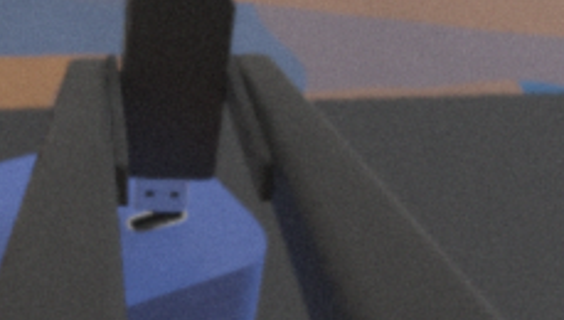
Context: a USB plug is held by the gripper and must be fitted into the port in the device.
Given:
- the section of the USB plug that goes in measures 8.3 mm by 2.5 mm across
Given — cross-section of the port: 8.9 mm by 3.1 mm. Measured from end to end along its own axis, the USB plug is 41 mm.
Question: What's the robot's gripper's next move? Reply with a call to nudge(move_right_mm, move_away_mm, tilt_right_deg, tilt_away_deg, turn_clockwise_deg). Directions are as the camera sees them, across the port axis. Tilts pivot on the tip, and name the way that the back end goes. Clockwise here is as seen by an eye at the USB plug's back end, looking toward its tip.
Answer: nudge(-0.2, 0.0, 0, 0, -26)
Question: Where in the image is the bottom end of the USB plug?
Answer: (159, 207)
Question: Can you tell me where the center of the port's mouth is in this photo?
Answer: (157, 219)
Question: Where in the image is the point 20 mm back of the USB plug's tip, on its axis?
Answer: (171, 92)
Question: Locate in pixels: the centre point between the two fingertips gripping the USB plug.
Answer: (168, 69)
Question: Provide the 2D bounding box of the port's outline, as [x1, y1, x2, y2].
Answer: [130, 207, 183, 230]
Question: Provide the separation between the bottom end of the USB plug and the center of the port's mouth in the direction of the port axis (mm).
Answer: 2.2
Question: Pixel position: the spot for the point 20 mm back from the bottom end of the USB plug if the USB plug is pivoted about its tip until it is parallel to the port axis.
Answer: (171, 92)
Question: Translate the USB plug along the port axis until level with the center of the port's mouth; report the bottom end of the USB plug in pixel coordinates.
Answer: (158, 219)
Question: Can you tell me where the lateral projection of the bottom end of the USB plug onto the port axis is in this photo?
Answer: (158, 207)
